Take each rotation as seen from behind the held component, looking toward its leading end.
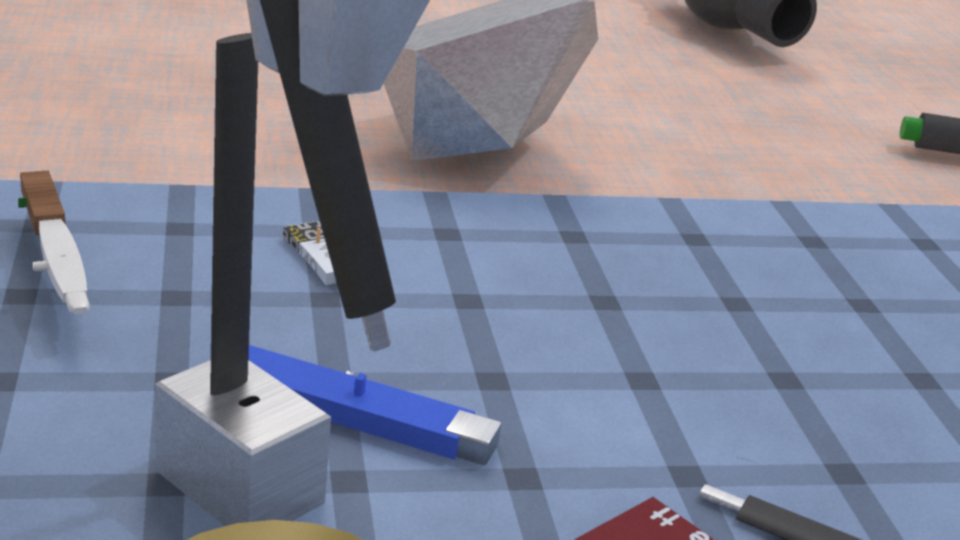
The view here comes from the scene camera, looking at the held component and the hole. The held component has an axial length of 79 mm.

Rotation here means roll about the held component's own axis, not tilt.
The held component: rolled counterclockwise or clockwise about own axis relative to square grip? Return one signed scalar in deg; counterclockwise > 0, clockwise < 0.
-28
